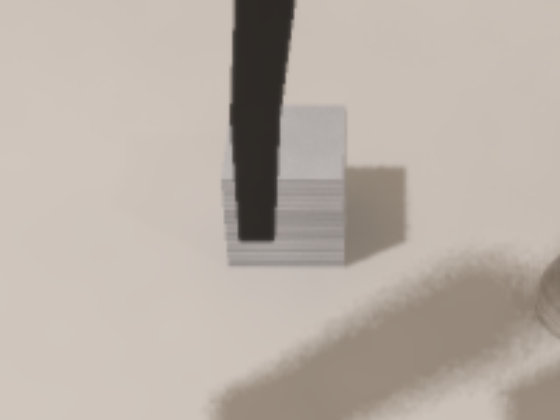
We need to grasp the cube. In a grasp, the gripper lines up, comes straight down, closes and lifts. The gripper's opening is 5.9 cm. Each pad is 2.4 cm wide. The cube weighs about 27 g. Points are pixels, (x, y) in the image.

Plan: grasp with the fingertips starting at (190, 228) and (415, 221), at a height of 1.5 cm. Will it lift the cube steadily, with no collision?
Yes.
